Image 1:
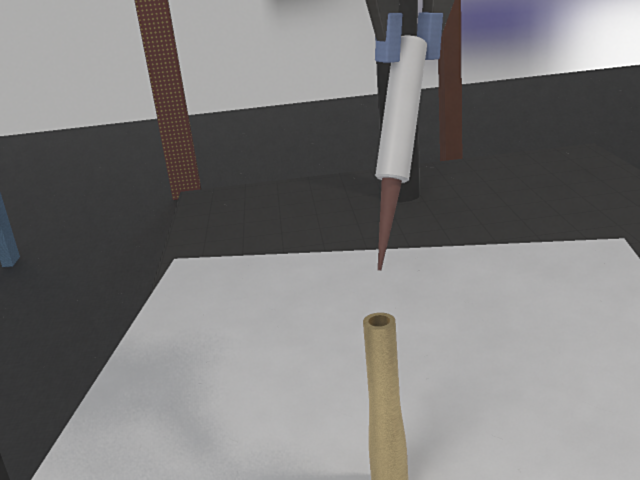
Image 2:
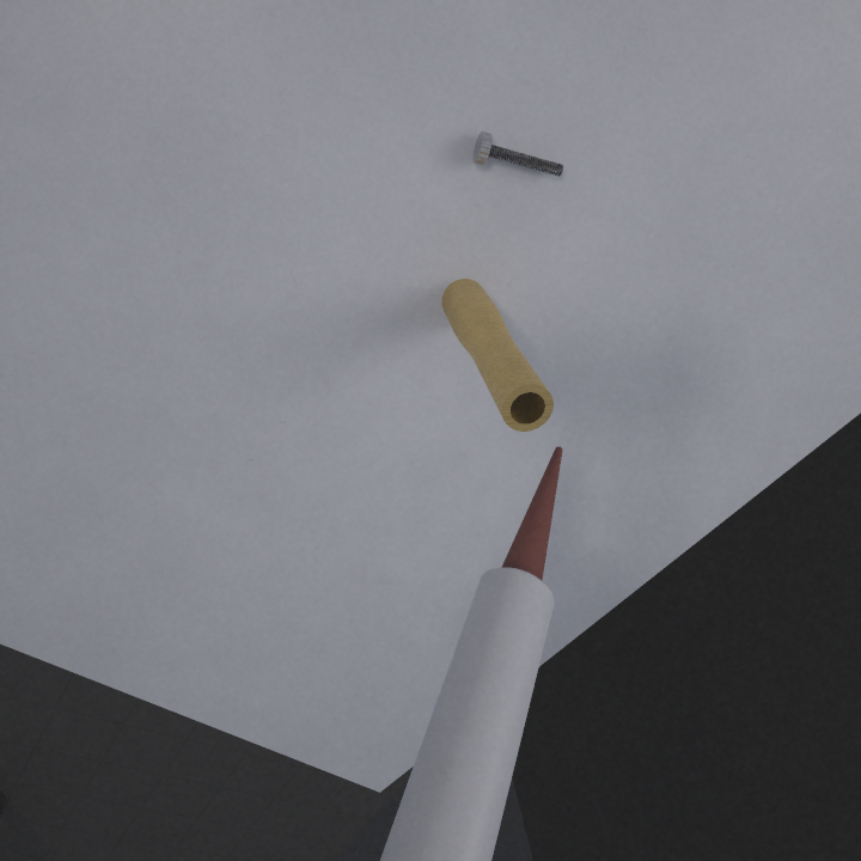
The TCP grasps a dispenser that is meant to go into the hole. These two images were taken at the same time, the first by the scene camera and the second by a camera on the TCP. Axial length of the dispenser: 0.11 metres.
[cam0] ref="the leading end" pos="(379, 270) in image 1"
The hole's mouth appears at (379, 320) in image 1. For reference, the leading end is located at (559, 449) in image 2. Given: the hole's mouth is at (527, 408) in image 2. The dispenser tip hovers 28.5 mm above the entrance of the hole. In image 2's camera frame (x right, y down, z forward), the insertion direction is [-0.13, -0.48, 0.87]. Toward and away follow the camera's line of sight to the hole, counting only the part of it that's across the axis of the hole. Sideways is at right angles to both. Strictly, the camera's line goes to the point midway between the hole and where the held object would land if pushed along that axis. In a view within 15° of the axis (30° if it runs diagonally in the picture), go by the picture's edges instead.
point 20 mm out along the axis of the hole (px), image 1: (376, 284)
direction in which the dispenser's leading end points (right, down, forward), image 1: [-0.14, 0.99, -0.07]
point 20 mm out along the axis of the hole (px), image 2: (547, 441)
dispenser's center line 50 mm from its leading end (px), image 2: (508, 616)
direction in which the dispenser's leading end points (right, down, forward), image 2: [0.35, -0.65, 0.68]
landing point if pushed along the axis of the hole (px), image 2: (528, 400)
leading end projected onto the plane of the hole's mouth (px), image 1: (382, 322)
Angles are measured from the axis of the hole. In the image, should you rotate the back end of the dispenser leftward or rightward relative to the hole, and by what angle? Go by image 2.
Rightward, 31°
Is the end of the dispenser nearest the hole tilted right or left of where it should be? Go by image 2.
right
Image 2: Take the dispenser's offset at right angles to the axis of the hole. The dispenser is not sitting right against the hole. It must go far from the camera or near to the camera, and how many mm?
Far from the camera, by 2.3 mm.
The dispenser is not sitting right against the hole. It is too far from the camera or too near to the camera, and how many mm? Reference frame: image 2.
Too near to the camera, by 2.3 mm.
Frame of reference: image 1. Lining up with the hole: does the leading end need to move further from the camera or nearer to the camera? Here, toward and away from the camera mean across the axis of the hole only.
further
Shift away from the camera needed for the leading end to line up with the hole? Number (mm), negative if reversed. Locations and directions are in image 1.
2.2
